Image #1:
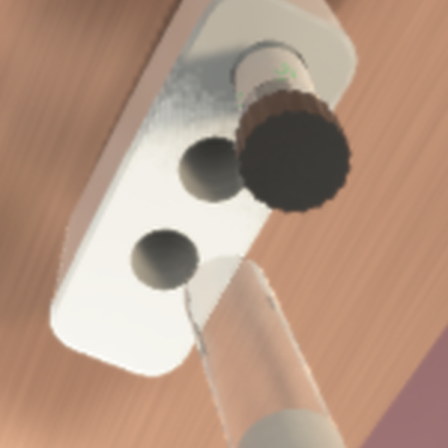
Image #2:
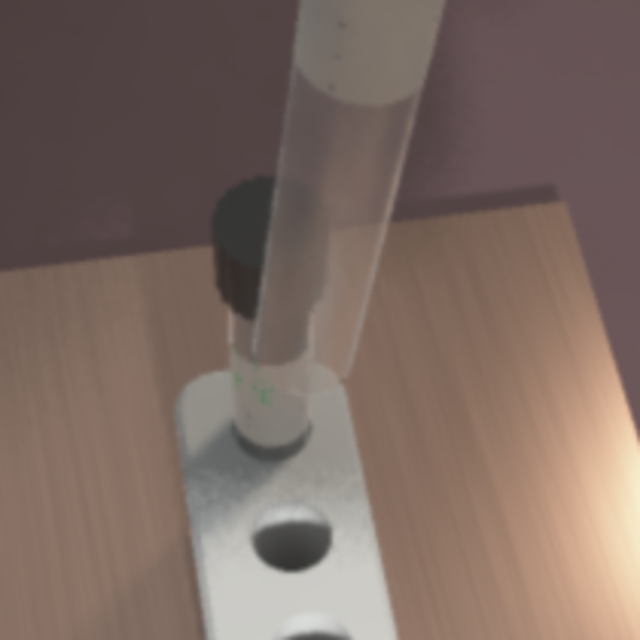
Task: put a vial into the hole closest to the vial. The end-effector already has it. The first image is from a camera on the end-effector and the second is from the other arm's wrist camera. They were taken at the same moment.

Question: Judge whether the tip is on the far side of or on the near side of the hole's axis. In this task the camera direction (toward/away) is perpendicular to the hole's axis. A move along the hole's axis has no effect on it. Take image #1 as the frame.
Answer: far side
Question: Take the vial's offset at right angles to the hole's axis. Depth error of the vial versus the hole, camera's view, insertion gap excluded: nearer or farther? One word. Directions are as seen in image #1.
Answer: farther
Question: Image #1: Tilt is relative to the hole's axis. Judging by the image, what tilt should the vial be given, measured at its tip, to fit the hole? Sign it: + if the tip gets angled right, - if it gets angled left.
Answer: 7.4°
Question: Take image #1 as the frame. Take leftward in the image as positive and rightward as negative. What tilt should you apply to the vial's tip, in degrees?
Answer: -7.4°
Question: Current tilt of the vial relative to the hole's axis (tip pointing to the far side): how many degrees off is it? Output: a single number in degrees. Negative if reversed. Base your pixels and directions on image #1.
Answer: -1.4
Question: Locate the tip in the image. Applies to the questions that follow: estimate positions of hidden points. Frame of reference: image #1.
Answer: (224, 289)
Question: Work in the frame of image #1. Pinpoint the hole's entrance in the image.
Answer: (214, 170)
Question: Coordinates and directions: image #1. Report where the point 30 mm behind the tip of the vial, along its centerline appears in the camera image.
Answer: (278, 430)
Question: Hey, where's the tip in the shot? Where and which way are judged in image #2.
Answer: (301, 358)
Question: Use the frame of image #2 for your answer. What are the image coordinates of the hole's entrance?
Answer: (291, 536)
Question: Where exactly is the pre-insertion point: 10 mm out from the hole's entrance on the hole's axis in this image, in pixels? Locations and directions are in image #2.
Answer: (292, 496)
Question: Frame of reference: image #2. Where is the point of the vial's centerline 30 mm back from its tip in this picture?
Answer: (351, 104)
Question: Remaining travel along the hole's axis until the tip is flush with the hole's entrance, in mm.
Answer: 38.7 mm
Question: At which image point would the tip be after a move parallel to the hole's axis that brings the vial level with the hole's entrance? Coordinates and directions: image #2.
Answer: (296, 543)
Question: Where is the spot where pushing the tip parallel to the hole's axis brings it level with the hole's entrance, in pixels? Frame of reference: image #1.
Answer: (213, 177)
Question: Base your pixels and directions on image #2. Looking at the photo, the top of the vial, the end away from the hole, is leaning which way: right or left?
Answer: right
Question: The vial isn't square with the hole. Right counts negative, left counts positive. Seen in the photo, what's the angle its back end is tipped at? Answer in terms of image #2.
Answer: -6.4°
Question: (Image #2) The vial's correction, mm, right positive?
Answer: -0.7 mm
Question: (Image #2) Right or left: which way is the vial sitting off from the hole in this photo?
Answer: right
